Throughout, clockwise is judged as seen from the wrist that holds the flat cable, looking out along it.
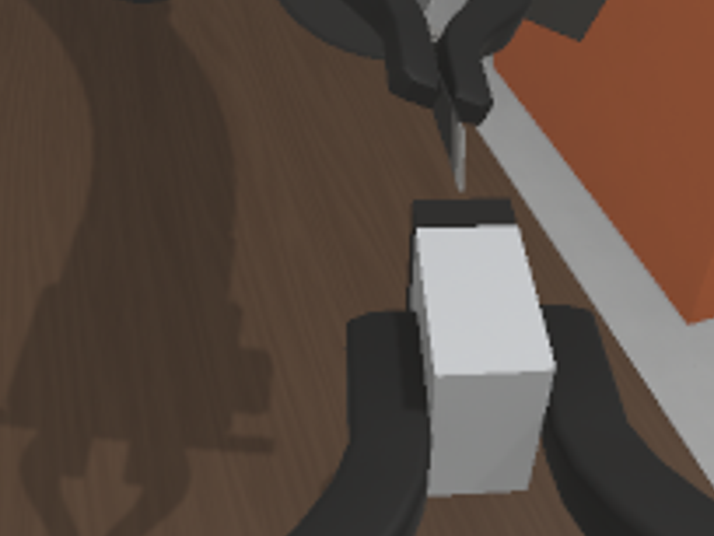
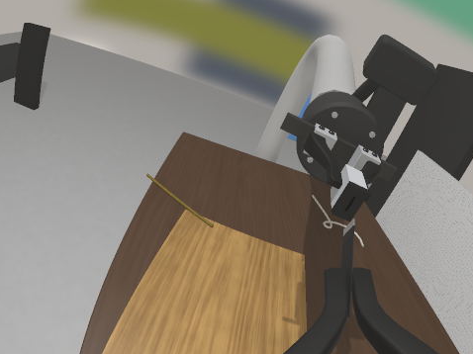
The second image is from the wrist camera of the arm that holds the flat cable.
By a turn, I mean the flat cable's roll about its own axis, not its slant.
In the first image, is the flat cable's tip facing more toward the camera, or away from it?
toward

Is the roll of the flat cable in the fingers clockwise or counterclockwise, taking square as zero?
clockwise
